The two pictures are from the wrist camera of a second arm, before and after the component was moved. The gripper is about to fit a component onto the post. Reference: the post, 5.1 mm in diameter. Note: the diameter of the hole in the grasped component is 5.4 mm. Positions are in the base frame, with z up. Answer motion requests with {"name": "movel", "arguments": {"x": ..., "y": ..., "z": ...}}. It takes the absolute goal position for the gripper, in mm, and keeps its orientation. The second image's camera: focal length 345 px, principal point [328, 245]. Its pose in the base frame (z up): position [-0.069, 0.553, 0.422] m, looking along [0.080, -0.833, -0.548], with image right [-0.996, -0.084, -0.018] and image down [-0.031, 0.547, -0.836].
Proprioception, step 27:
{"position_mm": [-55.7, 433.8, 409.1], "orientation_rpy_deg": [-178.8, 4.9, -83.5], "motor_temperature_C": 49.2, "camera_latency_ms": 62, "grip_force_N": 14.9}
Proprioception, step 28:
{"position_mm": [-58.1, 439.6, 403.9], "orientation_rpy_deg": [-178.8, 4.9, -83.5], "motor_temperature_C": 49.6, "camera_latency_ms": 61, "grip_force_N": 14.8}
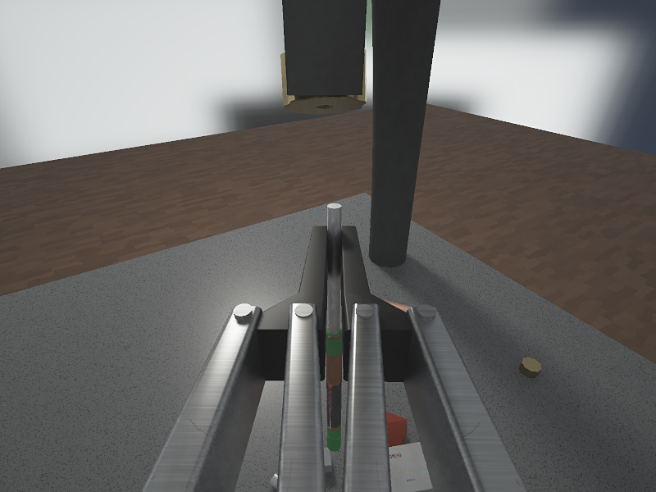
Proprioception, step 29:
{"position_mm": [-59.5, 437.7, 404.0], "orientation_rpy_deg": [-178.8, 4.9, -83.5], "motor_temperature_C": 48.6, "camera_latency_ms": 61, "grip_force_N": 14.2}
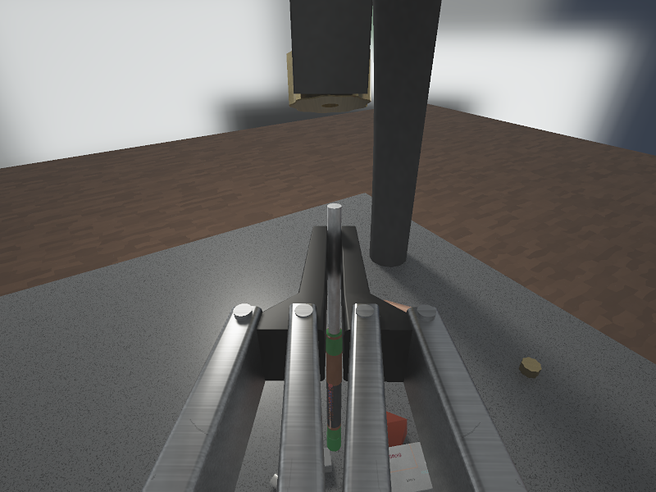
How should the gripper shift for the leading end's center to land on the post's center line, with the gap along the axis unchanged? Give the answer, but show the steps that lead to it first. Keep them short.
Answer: Now at [-59.5, 437.7, 404.0]
Move by [-1.3, -0.3, 0.0]
x: -59.5 - 1.3 = -60.8
y: 437.7 - 0.3 = 437.4
z: 404.0 + 0.0 = 404.0
Answer: {"name": "movel", "arguments": {"x": -60.8, "y": 437.4, "z": 404.0}}

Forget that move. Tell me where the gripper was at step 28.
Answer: [-58.1, 439.6, 403.9]

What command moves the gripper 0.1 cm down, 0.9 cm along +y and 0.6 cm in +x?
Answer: {"name": "movel", "arguments": {"x": -53.5, "y": 446.7, "z": 403.0}}
